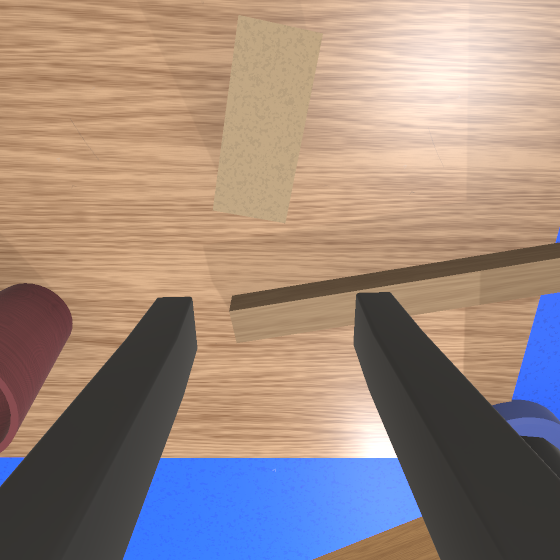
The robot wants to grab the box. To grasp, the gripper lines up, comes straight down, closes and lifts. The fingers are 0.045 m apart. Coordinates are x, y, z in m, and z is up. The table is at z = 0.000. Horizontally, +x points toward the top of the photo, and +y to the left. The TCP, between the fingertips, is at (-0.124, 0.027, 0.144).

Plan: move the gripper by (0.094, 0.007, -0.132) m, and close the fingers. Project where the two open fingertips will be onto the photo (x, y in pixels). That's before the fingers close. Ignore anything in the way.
(208, 15) and (302, 14)

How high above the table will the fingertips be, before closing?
0.011 m

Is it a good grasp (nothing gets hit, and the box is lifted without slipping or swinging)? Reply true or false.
false
